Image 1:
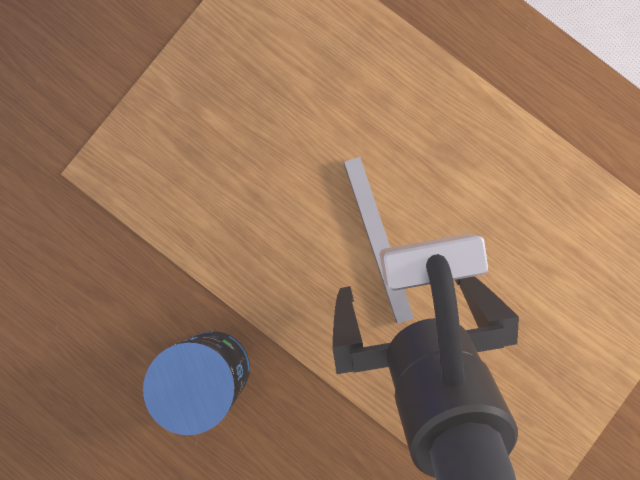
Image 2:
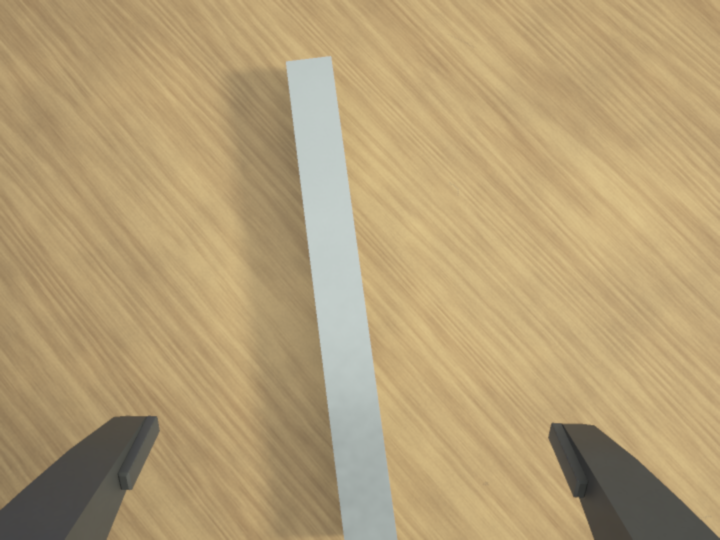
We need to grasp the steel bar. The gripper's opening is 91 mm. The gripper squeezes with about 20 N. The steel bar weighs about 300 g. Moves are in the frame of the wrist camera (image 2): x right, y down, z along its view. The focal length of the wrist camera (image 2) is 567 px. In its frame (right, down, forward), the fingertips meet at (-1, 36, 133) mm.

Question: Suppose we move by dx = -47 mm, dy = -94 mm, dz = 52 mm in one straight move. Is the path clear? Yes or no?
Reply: Yes

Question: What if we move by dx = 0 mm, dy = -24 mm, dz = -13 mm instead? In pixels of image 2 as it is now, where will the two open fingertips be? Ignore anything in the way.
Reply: (137, 323) and (569, 331)

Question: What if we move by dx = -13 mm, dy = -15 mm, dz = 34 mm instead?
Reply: (157, 338) and (467, 344)

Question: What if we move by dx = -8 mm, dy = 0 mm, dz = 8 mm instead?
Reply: (137, 414) and (505, 420)

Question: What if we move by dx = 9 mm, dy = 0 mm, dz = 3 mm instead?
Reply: (199, 419) and (581, 426)

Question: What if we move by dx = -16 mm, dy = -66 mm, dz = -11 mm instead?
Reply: (63, 127) and (490, 135)

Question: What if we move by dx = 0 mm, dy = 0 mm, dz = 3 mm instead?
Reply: (163, 419) and (544, 426)
